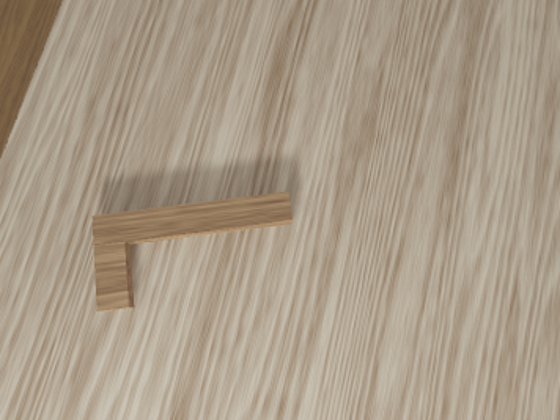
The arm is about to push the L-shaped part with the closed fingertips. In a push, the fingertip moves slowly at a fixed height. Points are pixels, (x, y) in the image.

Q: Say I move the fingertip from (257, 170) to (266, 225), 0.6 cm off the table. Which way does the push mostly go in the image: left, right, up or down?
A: down

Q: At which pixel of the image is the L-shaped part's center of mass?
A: (175, 233)

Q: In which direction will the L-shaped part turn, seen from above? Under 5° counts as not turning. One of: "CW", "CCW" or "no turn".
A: CW
